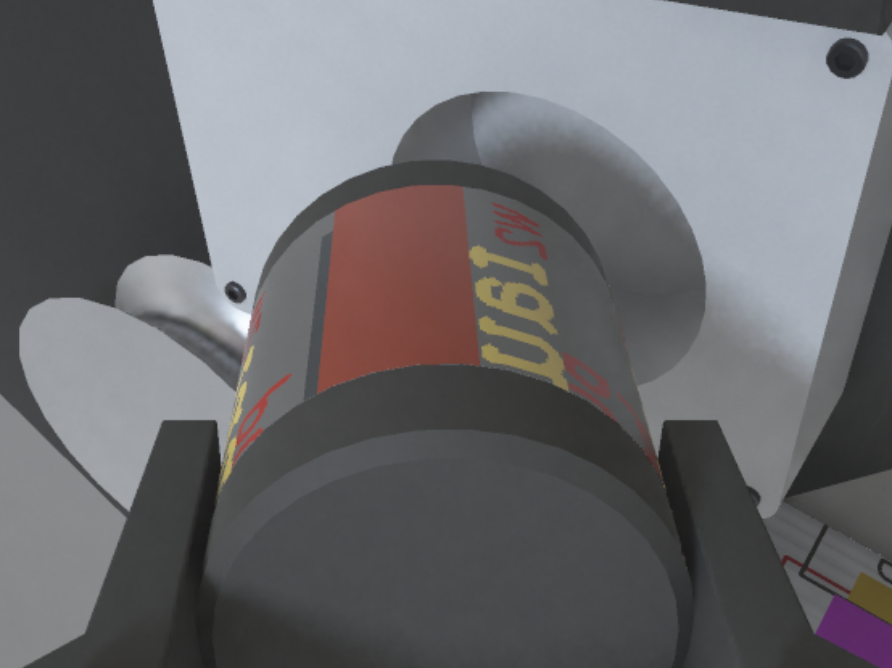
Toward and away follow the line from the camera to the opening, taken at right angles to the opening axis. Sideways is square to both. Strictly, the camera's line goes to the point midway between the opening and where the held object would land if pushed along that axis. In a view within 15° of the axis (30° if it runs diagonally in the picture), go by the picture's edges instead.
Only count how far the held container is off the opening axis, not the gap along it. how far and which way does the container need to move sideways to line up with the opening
5.6 mm right
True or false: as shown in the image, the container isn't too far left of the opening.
False
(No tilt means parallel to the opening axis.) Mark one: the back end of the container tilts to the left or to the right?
right
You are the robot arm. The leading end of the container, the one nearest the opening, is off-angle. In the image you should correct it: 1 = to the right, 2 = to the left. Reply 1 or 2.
1
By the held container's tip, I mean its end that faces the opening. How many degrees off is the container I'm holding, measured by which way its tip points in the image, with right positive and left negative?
-20°
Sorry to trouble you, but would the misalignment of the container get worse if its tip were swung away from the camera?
Yes
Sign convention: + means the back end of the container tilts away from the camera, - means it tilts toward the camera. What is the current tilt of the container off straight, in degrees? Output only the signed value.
-30
